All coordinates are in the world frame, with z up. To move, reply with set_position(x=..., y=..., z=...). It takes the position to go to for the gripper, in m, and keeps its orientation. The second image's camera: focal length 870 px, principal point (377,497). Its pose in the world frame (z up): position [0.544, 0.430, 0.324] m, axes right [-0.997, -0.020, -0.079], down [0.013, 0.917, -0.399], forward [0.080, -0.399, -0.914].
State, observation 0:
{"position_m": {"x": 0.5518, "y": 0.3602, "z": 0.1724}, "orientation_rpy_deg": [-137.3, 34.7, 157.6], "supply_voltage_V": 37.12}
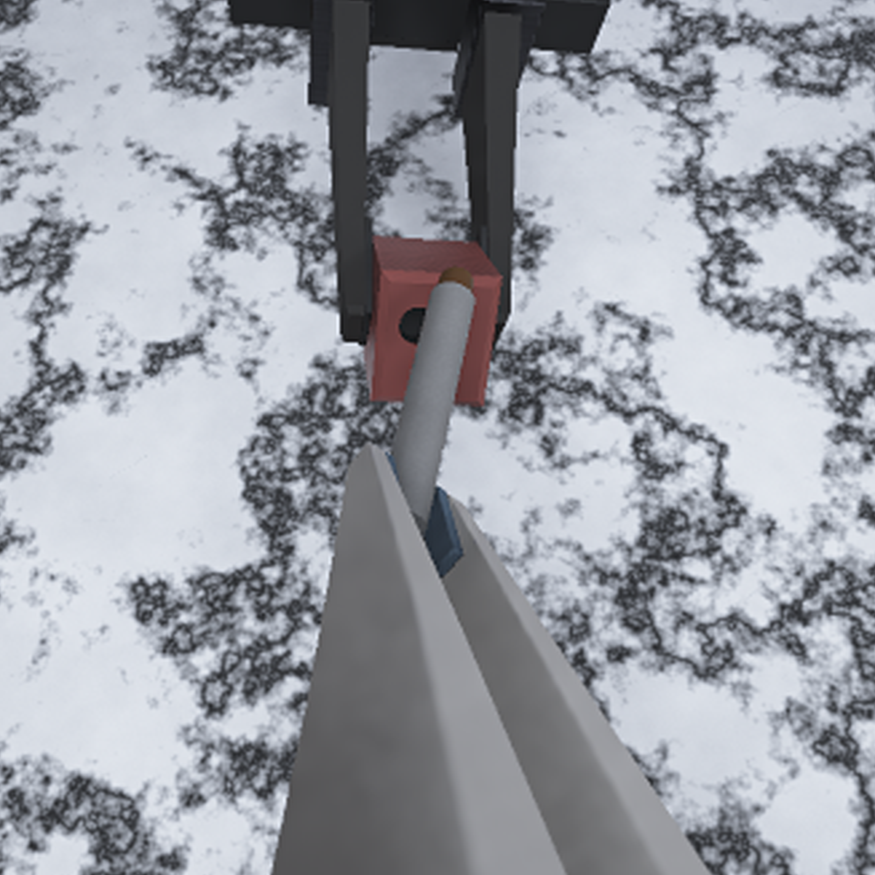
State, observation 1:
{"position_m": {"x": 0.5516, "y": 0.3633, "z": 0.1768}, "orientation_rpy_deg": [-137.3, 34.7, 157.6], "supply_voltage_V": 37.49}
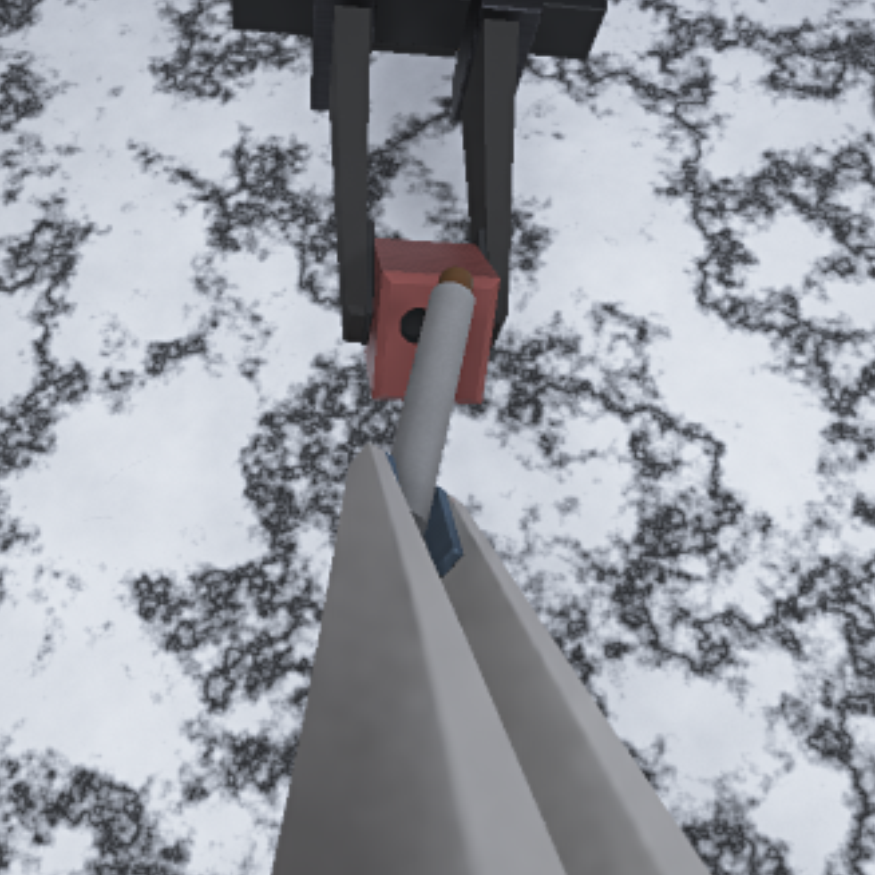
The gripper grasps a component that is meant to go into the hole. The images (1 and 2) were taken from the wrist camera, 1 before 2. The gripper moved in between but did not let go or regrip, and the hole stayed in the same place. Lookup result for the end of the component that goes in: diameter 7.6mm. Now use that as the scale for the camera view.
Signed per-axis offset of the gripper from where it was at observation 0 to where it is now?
{"x": -0.0002, "y": 0.0031, "z": 0.0044}
